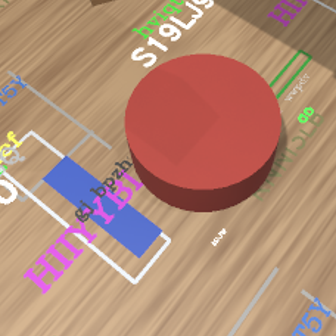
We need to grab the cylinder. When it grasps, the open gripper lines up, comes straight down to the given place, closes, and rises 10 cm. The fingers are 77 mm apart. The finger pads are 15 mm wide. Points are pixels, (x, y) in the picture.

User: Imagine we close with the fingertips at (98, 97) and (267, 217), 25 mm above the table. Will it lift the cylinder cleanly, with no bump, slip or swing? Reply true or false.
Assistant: false
